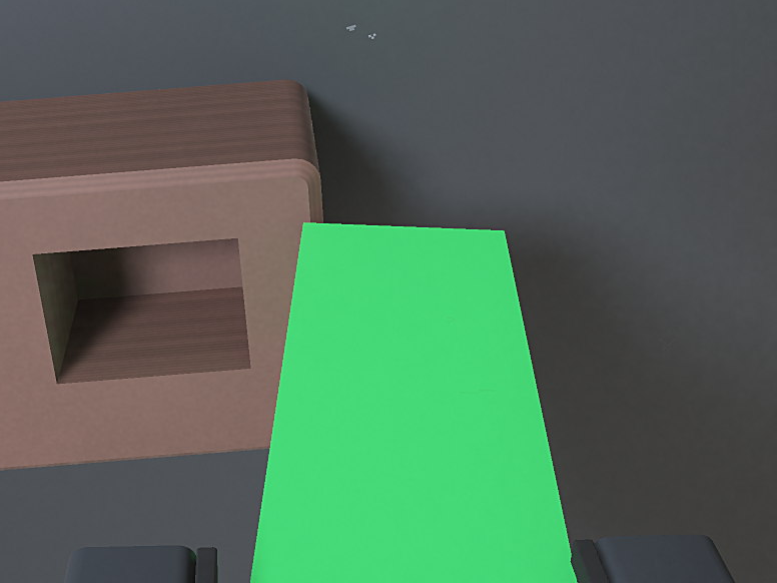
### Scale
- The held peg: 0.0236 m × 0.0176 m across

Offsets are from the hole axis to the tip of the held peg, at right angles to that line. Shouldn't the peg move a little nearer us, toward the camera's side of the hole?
No
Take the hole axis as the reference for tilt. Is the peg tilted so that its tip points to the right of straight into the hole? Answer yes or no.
yes
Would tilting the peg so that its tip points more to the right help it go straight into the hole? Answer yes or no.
no
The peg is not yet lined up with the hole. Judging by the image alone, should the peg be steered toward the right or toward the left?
Toward the left
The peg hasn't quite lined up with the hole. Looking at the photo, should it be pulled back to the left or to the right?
It should be pulled back to the left.
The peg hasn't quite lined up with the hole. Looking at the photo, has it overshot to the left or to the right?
It has overshot to the right.
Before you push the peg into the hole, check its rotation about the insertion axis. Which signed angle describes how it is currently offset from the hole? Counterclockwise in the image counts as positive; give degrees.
-4°
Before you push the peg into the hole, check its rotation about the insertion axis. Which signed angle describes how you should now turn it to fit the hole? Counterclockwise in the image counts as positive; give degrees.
+4°
